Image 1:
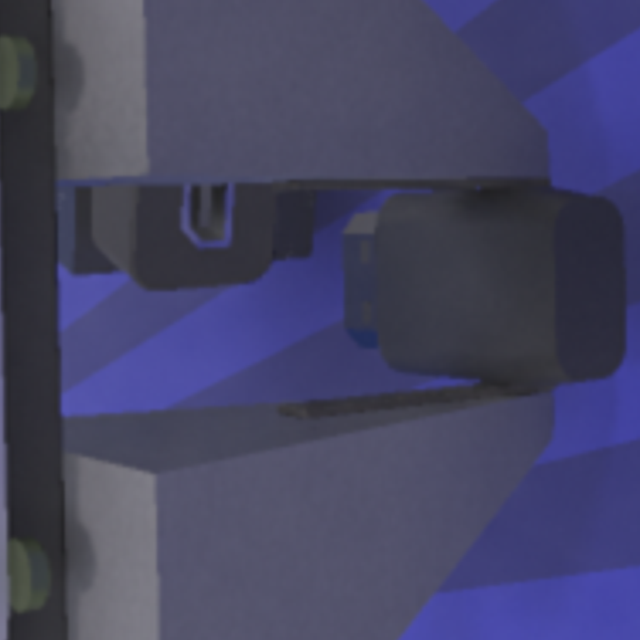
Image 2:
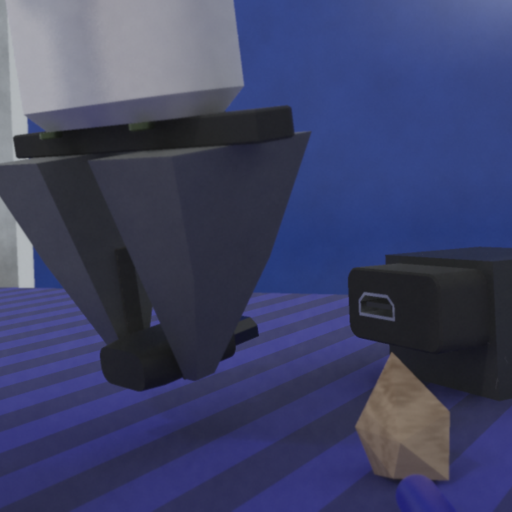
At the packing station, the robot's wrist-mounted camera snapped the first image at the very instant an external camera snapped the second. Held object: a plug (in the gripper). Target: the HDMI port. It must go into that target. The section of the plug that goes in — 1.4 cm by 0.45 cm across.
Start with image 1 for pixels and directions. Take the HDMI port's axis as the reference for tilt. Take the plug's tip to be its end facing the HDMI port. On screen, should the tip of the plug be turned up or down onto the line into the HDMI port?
up
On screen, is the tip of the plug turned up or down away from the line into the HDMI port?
down
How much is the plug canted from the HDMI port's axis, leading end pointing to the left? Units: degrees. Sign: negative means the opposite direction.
10
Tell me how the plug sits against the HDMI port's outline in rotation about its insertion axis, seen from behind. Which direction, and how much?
Clockwise, 3 degrees
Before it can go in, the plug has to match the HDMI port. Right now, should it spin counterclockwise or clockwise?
counterclockwise
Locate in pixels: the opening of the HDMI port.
(208, 186)
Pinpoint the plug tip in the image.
(359, 279)
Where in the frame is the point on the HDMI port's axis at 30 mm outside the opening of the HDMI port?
(309, 257)
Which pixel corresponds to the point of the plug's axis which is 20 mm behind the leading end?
(482, 284)
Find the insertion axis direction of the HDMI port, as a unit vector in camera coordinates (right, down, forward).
[-0.50, -0.28, 0.82]
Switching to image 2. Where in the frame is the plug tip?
(238, 323)
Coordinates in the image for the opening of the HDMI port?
(376, 305)
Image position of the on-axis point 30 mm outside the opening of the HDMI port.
(279, 317)
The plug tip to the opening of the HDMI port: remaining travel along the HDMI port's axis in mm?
42.2 mm
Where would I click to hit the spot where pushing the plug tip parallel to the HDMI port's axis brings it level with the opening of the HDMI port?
(379, 306)
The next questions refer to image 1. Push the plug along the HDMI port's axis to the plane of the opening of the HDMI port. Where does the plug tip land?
(209, 176)
